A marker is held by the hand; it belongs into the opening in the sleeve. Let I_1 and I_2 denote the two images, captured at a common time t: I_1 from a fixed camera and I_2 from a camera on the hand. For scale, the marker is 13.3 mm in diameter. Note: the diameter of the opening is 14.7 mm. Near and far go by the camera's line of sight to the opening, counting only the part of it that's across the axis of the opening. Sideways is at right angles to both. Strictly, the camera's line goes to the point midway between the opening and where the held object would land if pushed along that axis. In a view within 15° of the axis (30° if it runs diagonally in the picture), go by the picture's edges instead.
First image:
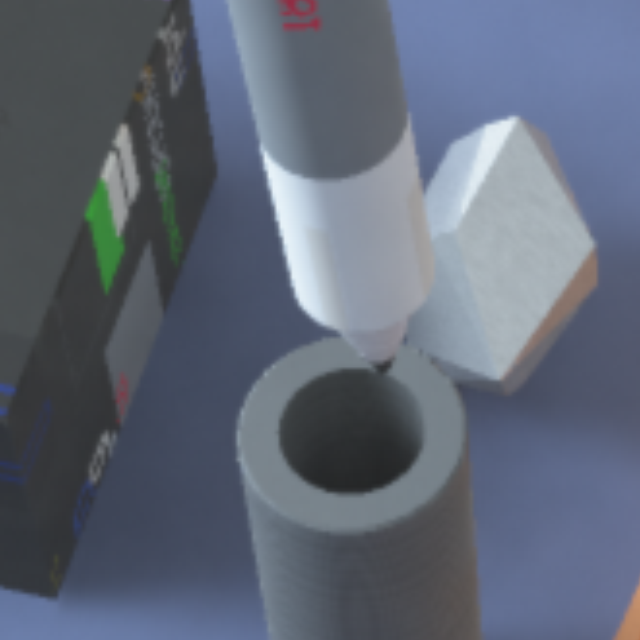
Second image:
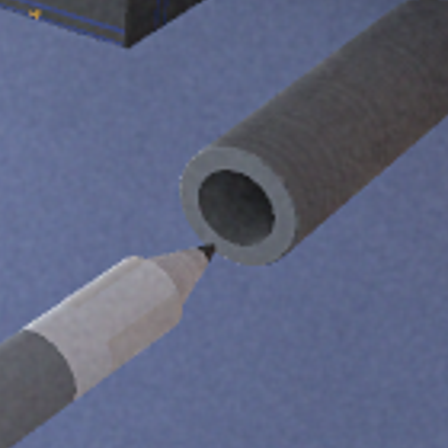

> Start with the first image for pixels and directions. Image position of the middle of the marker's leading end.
(383, 368)
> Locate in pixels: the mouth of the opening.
(352, 430)
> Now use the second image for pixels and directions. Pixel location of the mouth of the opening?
(235, 208)
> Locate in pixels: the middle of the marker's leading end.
(213, 247)
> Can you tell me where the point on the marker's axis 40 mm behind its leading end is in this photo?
(41, 369)
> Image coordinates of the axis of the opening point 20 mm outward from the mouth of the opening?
(163, 265)
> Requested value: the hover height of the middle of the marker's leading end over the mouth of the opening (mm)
12.0 mm
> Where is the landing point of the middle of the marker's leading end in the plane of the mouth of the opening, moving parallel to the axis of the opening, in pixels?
(255, 213)
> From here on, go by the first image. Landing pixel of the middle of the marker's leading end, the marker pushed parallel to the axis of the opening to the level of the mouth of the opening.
(390, 432)
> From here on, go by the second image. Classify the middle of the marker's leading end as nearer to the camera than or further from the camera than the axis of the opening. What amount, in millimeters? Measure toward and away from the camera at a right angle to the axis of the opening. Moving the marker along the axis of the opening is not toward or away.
Nearer, 2.6 mm
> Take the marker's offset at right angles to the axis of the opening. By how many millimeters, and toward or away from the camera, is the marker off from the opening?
2.6 mm toward the camera.
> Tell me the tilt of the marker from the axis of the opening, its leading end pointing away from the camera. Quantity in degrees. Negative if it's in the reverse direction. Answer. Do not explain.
-1.9
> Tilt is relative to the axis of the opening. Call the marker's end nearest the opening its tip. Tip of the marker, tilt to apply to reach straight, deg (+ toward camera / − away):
-1.9°
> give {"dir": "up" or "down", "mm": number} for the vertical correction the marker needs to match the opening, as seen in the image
{"dir": "up", "mm": 2.8}
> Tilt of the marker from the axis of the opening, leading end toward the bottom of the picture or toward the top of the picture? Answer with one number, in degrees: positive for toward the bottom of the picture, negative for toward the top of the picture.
2.9
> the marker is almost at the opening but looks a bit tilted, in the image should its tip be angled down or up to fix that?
its tip should be angled up.
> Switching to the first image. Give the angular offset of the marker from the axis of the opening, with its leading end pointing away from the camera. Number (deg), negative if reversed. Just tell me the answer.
-1.3
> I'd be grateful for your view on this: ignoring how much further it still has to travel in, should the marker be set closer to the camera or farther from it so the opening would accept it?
farther
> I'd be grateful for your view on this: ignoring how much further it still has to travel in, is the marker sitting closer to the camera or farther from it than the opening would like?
closer
